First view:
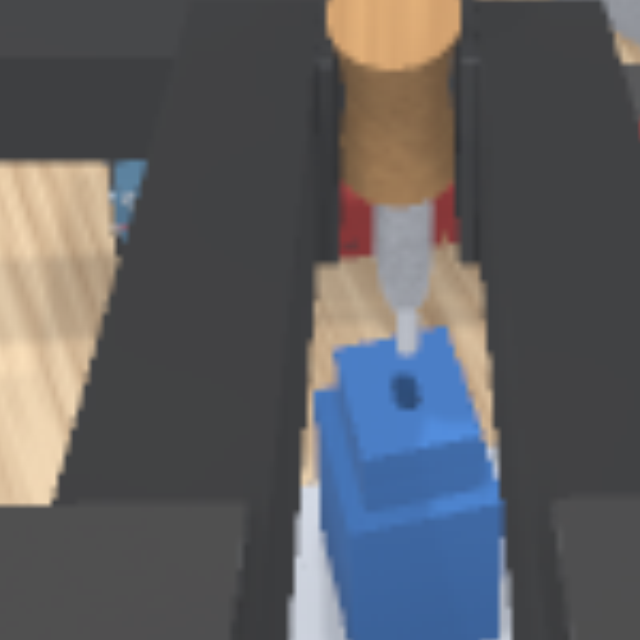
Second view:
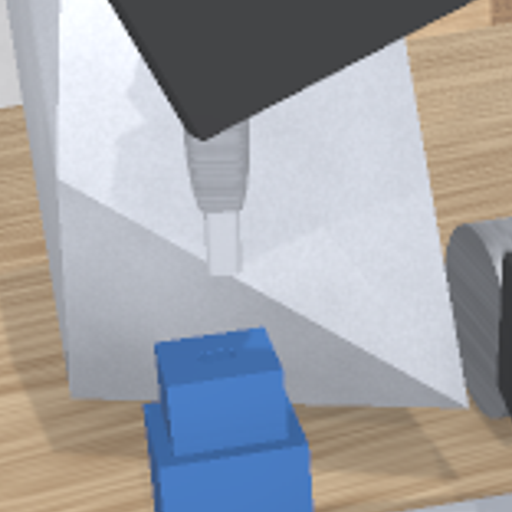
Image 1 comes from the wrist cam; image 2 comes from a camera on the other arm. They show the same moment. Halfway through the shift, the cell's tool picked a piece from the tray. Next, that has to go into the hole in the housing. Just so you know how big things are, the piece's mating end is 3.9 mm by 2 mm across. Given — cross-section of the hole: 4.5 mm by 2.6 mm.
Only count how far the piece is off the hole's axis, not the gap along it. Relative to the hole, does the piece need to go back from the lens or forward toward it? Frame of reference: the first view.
Back from the lens, 1.7 mm.

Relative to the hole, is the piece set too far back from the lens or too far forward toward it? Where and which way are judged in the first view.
Too far forward toward the lens, 1.7 mm.

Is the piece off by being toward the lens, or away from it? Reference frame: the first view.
Toward the lens, 1.7 mm.

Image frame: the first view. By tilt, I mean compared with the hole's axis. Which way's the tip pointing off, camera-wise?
Away from the camera.
